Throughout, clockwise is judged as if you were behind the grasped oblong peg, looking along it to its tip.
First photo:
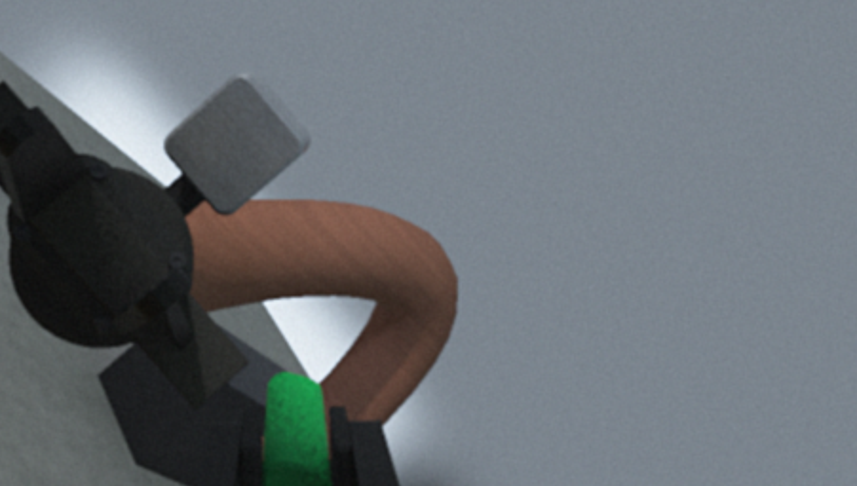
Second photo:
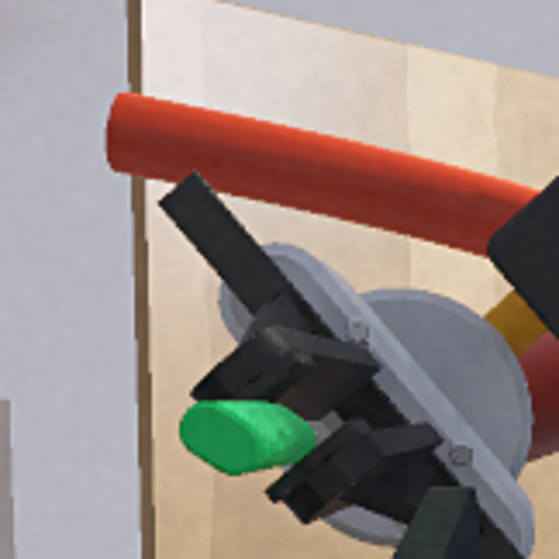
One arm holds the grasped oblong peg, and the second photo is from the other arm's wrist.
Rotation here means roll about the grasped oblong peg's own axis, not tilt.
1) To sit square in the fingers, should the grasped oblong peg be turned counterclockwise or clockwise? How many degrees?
counterclockwise, 17 deg
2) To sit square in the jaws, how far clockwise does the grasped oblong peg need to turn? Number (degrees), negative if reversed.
-17
